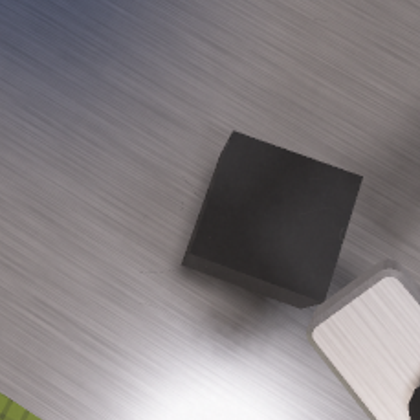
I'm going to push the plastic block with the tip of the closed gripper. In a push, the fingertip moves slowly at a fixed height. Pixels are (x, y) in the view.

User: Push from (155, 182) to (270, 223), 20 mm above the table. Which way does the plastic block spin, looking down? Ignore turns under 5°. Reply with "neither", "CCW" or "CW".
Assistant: neither
